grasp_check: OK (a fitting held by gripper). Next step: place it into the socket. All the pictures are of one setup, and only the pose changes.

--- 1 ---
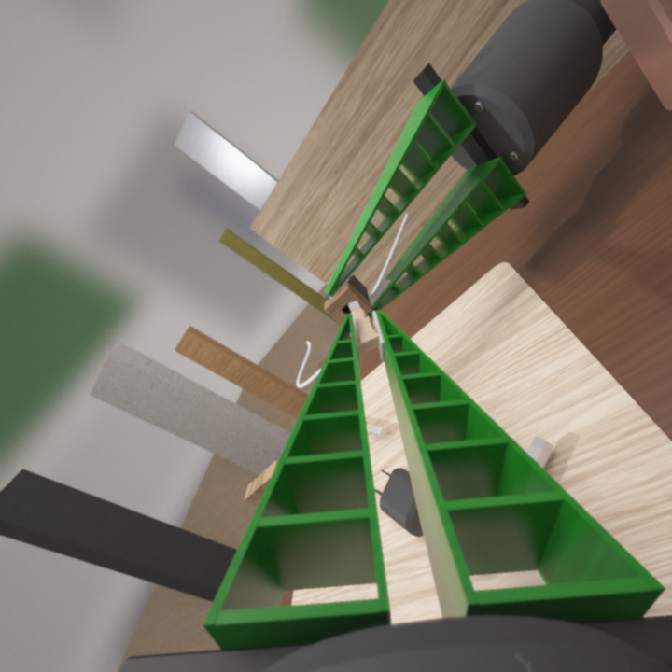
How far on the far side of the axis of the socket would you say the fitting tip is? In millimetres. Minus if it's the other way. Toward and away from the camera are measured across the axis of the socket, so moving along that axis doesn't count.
-2.4
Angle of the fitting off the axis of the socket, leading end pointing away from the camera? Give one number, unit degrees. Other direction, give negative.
4.4
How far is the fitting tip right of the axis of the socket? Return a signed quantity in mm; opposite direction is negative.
3.8
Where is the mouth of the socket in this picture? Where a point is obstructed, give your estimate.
(348, 309)
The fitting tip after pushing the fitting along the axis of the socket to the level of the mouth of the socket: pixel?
(354, 305)
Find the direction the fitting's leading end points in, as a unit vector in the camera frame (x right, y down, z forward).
[-0.11, -0.40, 0.91]
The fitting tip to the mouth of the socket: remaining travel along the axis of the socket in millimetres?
1.1 mm

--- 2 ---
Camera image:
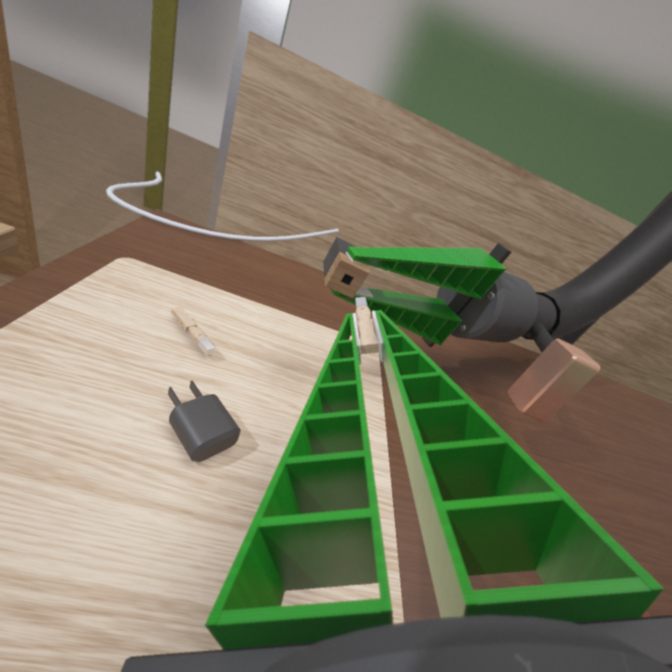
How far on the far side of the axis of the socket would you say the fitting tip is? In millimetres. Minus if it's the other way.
7.5
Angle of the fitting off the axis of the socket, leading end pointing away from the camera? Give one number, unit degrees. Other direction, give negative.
8.1
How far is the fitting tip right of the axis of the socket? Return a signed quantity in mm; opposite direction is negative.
4.8
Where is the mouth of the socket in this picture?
(347, 279)
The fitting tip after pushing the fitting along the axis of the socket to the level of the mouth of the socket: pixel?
(357, 288)
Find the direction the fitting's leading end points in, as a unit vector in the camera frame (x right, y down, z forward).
[-0.02, -0.49, 0.87]
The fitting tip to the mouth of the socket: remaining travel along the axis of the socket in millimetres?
15.4 mm

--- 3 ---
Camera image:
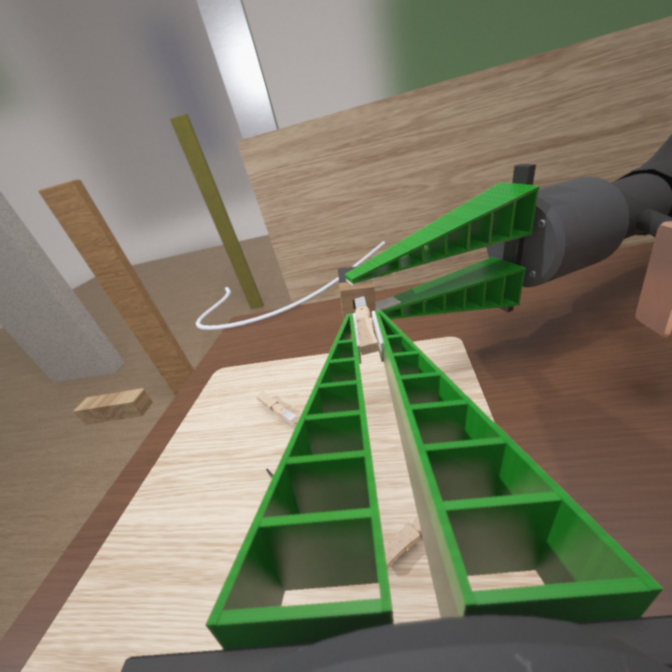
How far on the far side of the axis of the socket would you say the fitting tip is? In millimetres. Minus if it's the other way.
-1.4
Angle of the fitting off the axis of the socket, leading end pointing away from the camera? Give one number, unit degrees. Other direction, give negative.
2.1
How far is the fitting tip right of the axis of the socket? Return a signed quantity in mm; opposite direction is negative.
1.5
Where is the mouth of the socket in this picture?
(358, 303)
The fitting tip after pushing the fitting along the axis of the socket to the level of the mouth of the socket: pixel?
(360, 301)
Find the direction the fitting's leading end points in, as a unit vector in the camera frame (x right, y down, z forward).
[-0.02, -0.49, 0.87]
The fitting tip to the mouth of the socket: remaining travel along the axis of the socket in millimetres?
0.8 mm

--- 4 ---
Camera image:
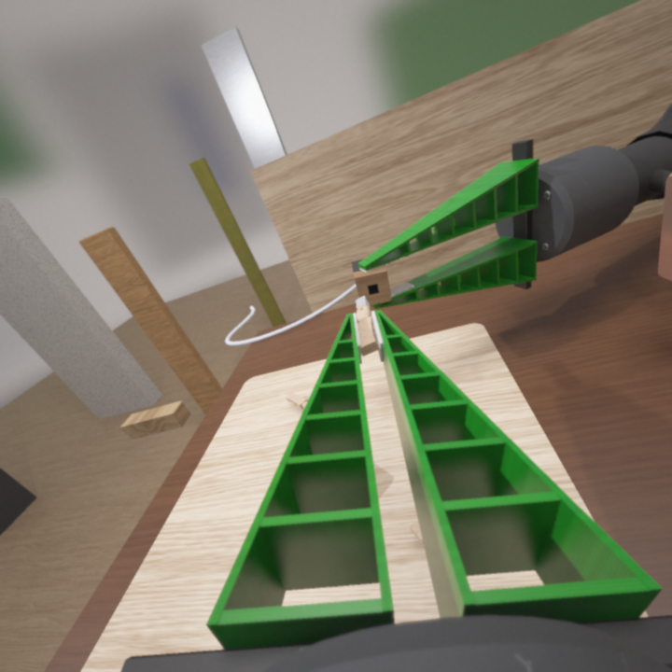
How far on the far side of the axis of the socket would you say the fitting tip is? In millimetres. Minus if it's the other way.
0.4
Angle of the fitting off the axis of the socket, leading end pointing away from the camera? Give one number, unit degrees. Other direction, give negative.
-1.3
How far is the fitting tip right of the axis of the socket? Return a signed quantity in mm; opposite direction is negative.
-7.9
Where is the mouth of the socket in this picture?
(373, 289)
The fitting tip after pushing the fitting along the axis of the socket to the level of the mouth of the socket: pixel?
(360, 293)
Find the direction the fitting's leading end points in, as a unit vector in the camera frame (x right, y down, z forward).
[0.00, -0.49, 0.87]
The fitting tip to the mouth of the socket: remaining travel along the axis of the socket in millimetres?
12.9 mm

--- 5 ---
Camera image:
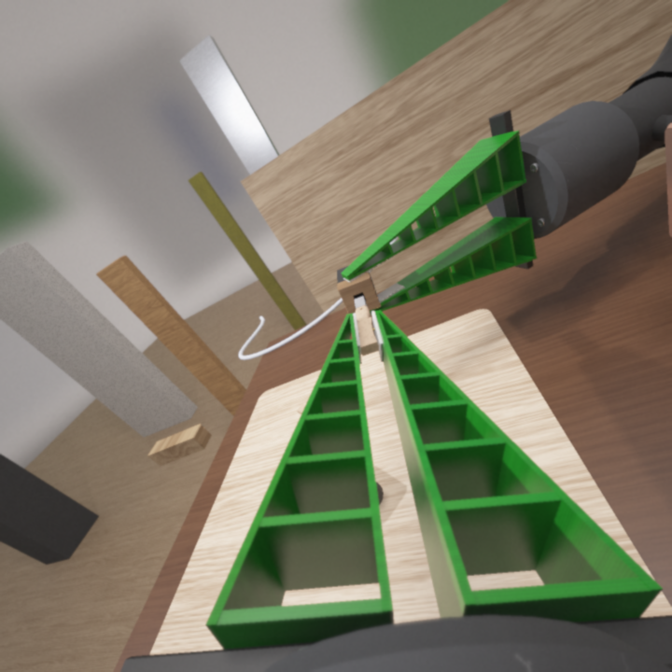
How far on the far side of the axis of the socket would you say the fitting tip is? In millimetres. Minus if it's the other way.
0.3
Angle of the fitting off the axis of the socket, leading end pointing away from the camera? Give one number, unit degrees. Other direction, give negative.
-0.1
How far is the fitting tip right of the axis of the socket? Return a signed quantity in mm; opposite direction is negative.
0.1
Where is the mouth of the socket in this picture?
(359, 298)
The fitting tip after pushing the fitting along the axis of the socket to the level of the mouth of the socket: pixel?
(359, 298)
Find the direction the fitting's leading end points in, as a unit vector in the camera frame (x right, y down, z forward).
[-0.03, -0.49, 0.87]
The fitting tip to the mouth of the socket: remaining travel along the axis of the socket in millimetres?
4.0 mm

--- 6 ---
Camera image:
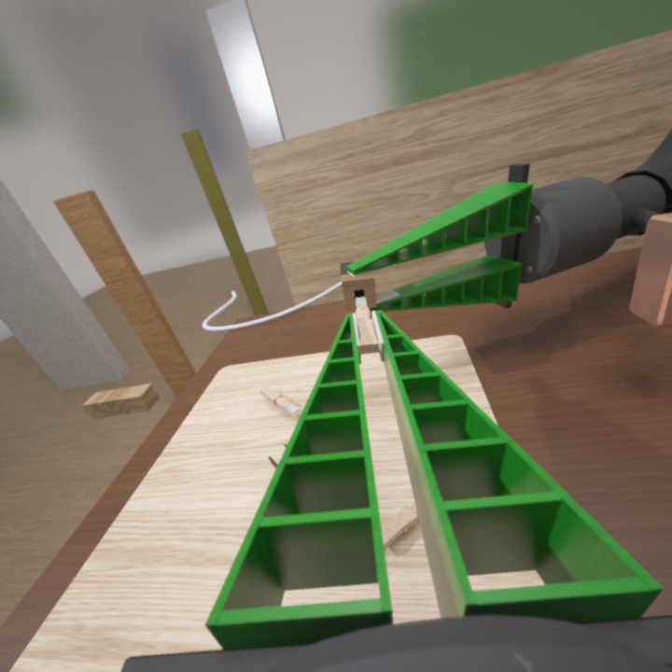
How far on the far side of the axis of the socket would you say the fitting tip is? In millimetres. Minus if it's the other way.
0.0
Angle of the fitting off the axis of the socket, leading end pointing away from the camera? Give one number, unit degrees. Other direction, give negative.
0.0
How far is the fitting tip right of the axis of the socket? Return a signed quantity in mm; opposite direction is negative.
0.0
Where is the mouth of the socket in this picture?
(359, 294)
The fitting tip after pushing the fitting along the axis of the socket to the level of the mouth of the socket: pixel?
(359, 294)
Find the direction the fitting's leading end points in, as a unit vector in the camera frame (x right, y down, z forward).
[-0.02, -0.49, 0.87]
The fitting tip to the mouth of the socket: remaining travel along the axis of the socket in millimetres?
10.6 mm

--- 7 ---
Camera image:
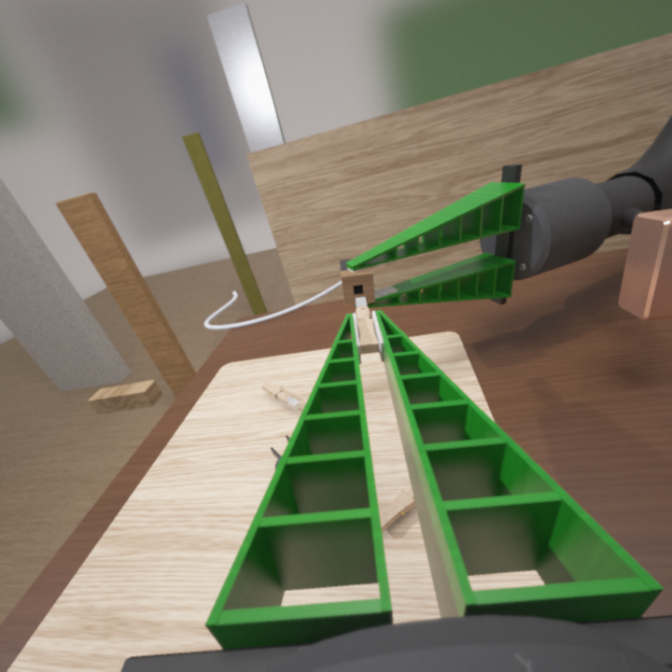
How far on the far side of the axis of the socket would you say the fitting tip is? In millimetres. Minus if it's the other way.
-0.2
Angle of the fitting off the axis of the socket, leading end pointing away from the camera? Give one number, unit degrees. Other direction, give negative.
-0.4
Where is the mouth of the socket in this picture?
(358, 289)
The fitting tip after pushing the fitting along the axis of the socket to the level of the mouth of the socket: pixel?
(358, 289)
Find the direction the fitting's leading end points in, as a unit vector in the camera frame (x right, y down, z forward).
[-0.02, -0.49, 0.87]
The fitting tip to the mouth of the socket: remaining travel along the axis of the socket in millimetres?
19.2 mm

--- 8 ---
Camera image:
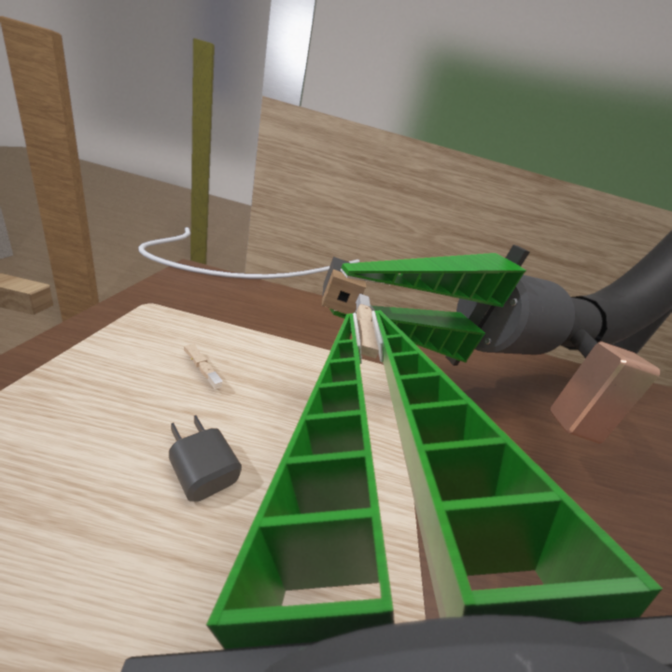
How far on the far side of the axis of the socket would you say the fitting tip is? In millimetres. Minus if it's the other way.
2.9
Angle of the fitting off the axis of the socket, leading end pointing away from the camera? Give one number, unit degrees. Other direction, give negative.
-2.5
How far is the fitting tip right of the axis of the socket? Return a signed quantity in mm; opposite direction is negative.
10.3
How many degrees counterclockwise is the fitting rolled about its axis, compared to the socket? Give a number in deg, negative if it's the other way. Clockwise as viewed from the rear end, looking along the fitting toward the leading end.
0.7
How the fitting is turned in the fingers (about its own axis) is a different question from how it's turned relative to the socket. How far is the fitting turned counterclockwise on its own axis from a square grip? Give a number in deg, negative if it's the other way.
-26.1
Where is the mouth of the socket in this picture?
(343, 296)
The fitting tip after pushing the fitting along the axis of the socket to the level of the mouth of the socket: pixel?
(362, 299)
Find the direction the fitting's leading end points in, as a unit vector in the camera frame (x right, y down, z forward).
[0.00, -0.54, 0.84]
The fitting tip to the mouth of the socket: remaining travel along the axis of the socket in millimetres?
0.3 mm
